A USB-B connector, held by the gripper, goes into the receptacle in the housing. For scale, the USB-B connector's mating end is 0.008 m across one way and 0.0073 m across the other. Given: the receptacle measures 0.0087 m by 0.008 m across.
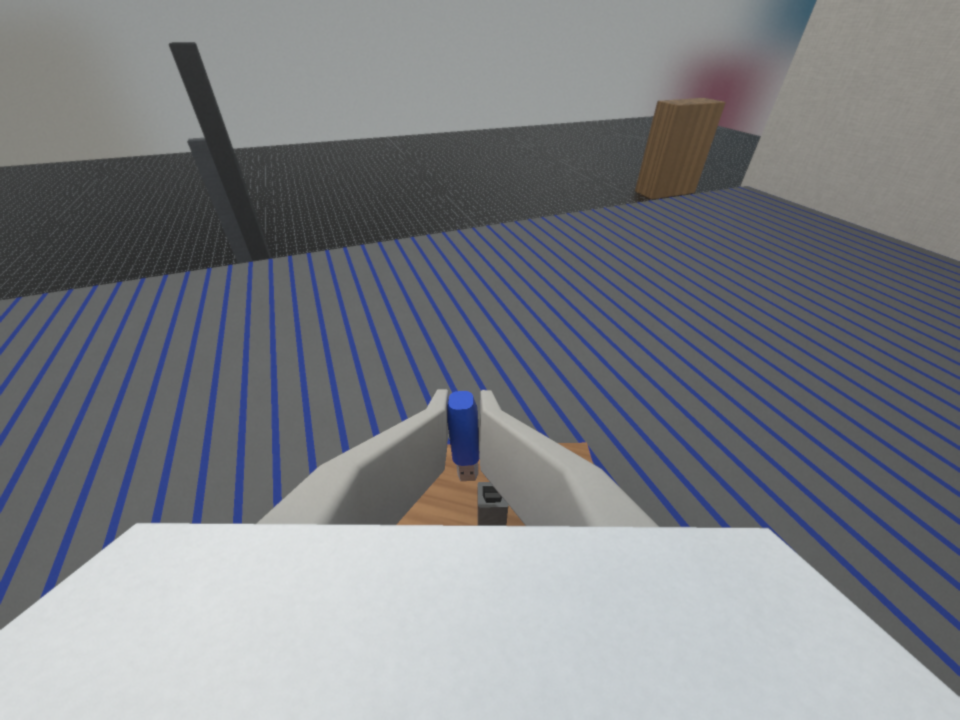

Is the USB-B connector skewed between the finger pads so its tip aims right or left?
right
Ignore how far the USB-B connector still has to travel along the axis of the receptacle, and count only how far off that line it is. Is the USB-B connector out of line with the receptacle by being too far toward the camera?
Yes
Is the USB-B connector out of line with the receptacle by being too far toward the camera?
Yes
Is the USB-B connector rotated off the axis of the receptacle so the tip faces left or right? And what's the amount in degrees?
right, 2.5 degrees
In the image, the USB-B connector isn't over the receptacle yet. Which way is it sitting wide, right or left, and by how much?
Left, 10.1 mm
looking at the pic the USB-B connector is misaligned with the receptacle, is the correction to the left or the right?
to the right
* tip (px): [468, 473]
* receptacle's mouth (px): [492, 494]
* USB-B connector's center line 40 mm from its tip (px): [461, 402]
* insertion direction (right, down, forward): [-0.01, 0.76, 0.65]
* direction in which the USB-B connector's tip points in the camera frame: [0.04, 0.75, 0.66]
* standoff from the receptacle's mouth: 0.0201 m
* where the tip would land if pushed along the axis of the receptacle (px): [468, 501]
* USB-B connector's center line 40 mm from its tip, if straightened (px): [466, 400]
